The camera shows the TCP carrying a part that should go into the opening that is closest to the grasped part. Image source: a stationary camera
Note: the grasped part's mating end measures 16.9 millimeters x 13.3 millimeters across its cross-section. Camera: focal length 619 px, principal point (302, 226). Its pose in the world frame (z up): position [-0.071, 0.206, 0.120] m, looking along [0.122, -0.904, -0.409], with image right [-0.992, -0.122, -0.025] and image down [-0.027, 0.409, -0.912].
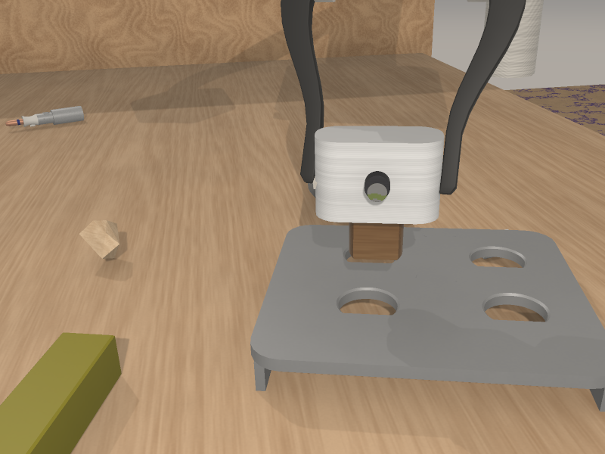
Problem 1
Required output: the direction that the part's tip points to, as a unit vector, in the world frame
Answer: [0.00, 0.00, -1.00]
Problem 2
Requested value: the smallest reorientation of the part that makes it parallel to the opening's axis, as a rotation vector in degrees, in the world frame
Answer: [0, 0, 0]
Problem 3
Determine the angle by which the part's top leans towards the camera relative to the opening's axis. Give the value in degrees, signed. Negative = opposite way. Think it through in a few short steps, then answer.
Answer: If it were straight, the part would be seen about 63° from end-on
It's seen about 63° from end-on
Its top leans 63 - 63 = 0°
Final answer: 0
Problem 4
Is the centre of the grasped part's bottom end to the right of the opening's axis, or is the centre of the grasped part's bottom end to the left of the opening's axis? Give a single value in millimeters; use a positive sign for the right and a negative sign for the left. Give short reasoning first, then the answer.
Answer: Tip at (375, 253), opening at (367, 303)
Gap along the axis ≈ 17.2 mm
Pushed straight in, it lands at (374, 299)
Its miss has a component of 6.4 px to the right
Scale that way ≈ 3.07 px/mm
Offset = 6.4 / 3.07 = 2.1 mm
Final answer: 2.1
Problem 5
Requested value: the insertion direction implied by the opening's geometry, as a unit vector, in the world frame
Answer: [0.00, 0.00, -1.00]
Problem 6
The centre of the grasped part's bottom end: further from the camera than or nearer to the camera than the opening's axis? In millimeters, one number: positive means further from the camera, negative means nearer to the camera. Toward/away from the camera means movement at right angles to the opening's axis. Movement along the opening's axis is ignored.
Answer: 2.4
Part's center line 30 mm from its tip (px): (377, 163)
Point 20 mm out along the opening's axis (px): (369, 248)
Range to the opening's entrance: 20.5 cm
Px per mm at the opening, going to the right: 3.1
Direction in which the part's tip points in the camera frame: [0.03, 0.91, 0.41]
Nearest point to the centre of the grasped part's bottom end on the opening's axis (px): (368, 256)
